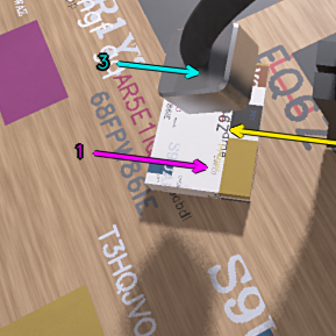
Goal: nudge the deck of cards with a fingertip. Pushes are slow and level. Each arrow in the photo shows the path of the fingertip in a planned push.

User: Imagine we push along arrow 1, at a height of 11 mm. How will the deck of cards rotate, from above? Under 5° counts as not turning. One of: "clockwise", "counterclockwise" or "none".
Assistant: counterclockwise

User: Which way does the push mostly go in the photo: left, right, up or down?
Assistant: right

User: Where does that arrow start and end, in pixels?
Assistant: From [95, 153] to [204, 167]
